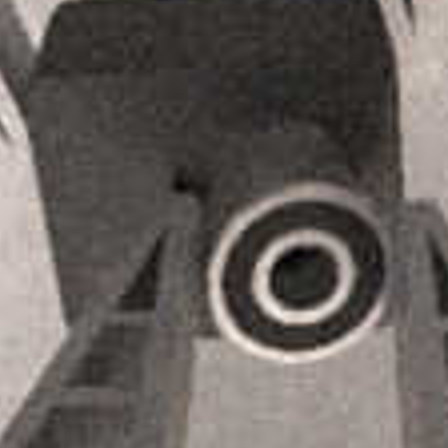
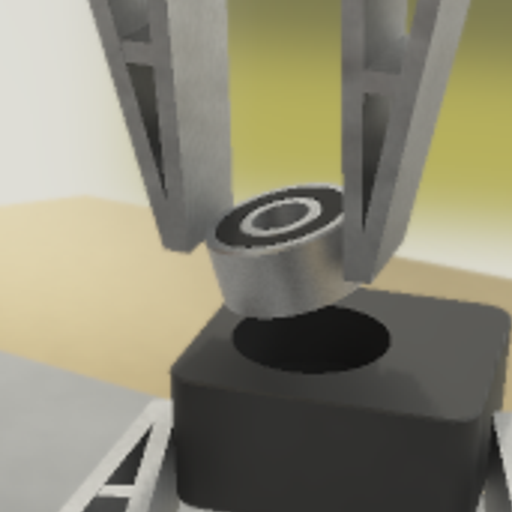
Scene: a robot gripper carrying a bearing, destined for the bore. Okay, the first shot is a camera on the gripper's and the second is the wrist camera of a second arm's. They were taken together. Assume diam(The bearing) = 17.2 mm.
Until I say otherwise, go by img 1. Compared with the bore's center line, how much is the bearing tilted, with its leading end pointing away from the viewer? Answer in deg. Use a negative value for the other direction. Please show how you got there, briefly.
Leading end at (285, 240)
10 mm back along its center line: (310, 290)
If it were straight, that would be at (283, 304)
The difference has a component of 12.6 px toward the viewer
At about 9.75 px/mm, that's 12.6 / 9.75 = 1.3 mm
Its back end leans asin(1.3 / 10) = 7° that way, so its leading end points away from the viewer
Final answer: +7
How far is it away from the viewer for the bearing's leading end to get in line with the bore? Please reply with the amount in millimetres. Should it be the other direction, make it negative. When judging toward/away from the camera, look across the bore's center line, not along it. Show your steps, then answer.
Img 1: leading end at (285, 240), bore at (268, 201)
Img 2: leading end at (298, 279), bore at (311, 336)
Let g be the gap along the axis, d the offset away from img 1's camera, and s the offset to the right in img 1
s ≈ 1.7 mm
In img 1 it looks 3.5 mm out along the axis: 0.52 g + 0.85 d - 0.01 s = 3.5
In img 2 it looks 6.3 mm out along the axis: 0.9 g + 0.4 d + 0.16 s = 6.3
Solving: g = 6.7 mm, d = 0.1 mm
Final answer: -0.1
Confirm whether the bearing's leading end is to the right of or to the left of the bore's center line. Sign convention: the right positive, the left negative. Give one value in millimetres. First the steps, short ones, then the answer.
Leading end at (285, 240), bore at (268, 201)
Gap along the axis ≈ 6.7 mm
Pushed straight in, it lands at (286, 202)
Its miss has a component of 18.6 px to the right
Scale that way ≈ 10.67 px/mm
Offset = 18.6 / 10.67 = 1.7 mm
Final answer: +1.7
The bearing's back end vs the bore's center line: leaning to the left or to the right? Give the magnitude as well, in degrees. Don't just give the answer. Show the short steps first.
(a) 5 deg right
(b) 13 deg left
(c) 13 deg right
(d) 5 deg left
Leading end at (285, 240)
10 mm back along its center line: (310, 290)
If it were straight, that would be at (283, 304)
The difference has a component of 26.1 px to the right
At about 11.73 px/mm, that's 26.1 / 11.73 = 2.2 mm
Its back end leans asin(2.2 / 10) = 13° that way, so its leading end points to the left
Final answer: c
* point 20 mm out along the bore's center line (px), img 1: (262, 326)
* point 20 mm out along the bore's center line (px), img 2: (314, 162)
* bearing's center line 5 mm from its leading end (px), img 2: (286, 237)
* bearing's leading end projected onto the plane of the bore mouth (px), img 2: (297, 333)
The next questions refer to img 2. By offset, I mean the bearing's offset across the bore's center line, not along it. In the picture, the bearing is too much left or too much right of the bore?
Too much left
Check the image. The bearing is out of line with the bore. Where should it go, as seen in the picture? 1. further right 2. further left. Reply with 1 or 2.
1
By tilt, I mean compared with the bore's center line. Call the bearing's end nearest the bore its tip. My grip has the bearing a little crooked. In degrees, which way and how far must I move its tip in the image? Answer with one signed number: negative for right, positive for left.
15°
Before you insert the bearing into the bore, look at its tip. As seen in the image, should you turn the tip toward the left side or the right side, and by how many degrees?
The left side, 15 degrees
